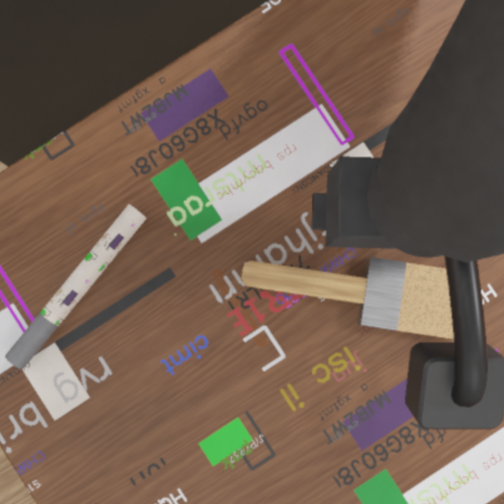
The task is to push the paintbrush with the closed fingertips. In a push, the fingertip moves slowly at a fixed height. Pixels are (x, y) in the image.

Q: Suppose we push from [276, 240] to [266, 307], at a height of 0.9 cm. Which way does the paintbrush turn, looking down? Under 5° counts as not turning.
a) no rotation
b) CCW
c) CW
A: b
